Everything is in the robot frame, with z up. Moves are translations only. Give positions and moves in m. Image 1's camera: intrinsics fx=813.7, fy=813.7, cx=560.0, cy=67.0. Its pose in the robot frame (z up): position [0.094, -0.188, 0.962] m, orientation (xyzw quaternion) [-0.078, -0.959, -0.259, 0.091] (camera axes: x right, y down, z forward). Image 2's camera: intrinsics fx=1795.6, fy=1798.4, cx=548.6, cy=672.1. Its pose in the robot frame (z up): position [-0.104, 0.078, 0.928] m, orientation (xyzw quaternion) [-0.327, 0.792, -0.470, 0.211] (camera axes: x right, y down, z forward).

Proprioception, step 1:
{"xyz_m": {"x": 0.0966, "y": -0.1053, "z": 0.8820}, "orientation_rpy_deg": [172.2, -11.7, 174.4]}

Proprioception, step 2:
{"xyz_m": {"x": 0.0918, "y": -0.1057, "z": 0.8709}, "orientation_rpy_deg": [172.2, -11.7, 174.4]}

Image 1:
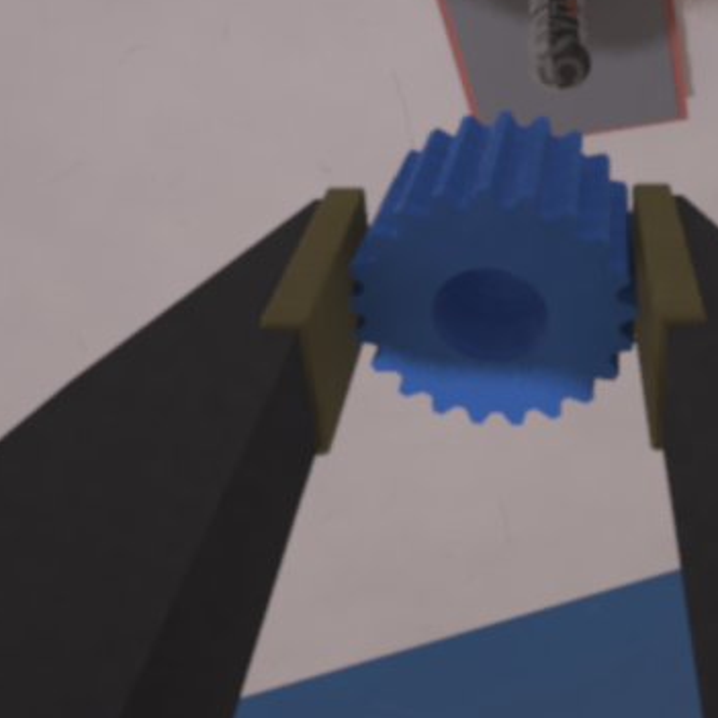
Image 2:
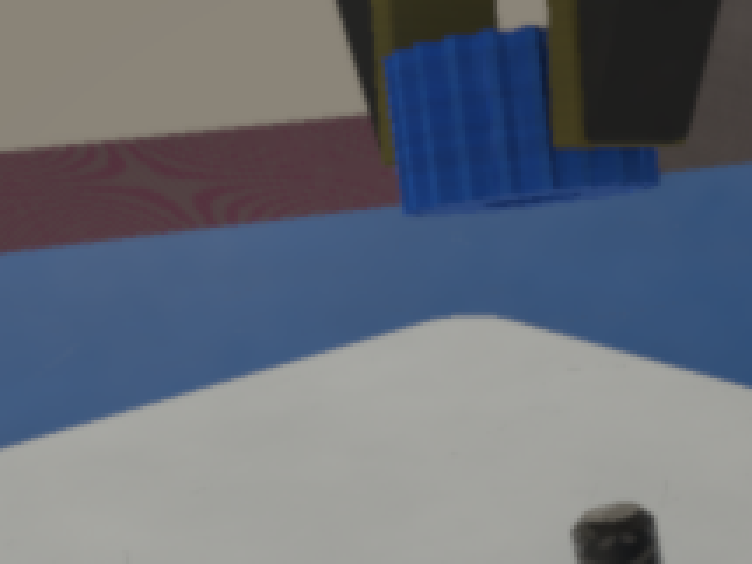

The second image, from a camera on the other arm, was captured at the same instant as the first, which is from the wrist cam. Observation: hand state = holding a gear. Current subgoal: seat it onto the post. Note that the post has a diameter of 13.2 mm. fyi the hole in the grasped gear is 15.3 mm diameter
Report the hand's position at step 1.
{"x": 0.0966, "y": -0.1053, "z": 0.8820}
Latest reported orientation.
[172.2, -11.7, 174.4]
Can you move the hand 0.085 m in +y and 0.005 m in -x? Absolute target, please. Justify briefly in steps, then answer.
Now at {"x": 0.0918, "y": -0.1057, "z": 0.8709}
Move by {"x": -0.0050, "y": 0.0850, "z": 0.0000}
x: 0.0918 - 0.0050 = 0.0868
y: -0.1057 + 0.0850 = -0.0207
z: 0.8709 + 0.0000 = 0.8709
Final answer: {"x": 0.0868, "y": -0.0207, "z": 0.8709}
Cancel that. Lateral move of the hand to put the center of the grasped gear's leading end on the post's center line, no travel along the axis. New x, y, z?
{"x": 0.0841, "y": -0.1032, "z": 0.8725}
